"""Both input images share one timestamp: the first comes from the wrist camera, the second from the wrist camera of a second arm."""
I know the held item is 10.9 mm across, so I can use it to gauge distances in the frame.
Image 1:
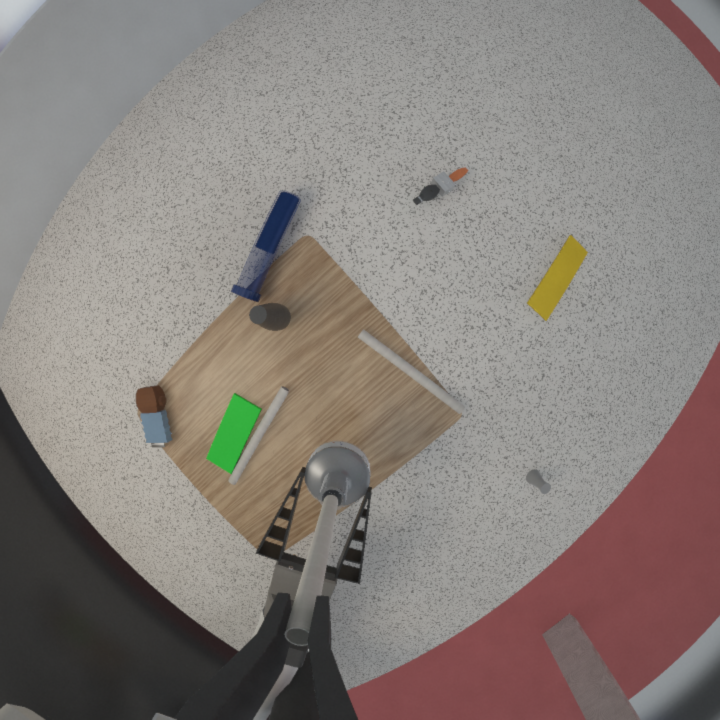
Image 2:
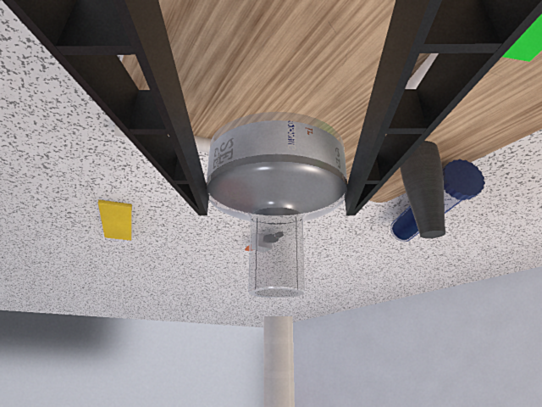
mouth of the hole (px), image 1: [332, 498]
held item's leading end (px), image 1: [331, 501]
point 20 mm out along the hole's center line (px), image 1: [329, 511]
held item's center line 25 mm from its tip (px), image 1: [327, 514]
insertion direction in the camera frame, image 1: [0.02, -0.09, 1.00]
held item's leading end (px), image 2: [278, 316]
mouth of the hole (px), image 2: [276, 293]
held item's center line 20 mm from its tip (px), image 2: [278, 374]
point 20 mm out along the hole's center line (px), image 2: [276, 349]
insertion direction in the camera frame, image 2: [0.01, -0.92, 0.40]
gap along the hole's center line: 0.83 cm
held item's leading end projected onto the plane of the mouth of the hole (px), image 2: [278, 294]
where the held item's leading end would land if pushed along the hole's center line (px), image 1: [332, 496]
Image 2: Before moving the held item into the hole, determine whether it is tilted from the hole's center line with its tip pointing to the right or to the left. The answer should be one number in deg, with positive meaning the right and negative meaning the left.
-1
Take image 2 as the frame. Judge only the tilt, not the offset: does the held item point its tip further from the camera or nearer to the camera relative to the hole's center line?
nearer
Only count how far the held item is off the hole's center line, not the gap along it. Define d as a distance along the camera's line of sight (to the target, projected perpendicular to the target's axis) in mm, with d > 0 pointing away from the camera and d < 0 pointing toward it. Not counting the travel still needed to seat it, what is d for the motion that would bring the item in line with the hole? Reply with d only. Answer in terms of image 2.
-2.0
